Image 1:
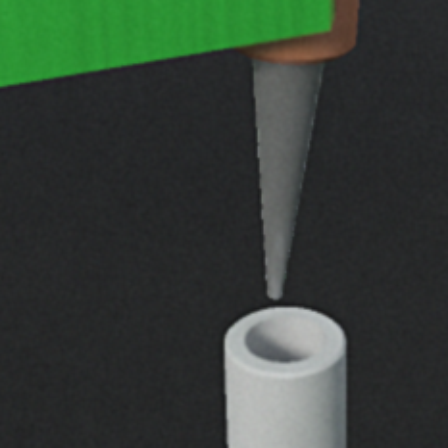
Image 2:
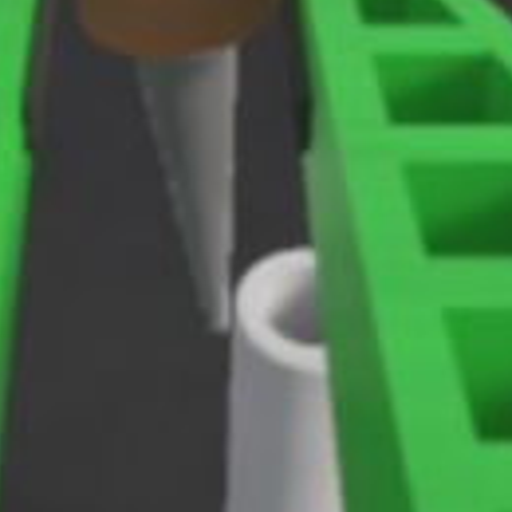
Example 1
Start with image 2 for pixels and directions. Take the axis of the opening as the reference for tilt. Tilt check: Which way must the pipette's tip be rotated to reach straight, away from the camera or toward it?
The tip must be rotated 3° away from the camera.

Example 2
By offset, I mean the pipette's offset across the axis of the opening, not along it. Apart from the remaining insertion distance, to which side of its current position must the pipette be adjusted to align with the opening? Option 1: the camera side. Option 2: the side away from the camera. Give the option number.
2

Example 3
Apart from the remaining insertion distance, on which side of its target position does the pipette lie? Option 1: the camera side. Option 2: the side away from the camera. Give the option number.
1

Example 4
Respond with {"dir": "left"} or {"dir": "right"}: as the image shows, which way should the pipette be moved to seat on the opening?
{"dir": "right"}

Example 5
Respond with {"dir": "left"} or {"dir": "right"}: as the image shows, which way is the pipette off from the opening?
{"dir": "left"}

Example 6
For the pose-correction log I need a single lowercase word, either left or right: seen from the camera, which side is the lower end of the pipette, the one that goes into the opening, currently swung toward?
right
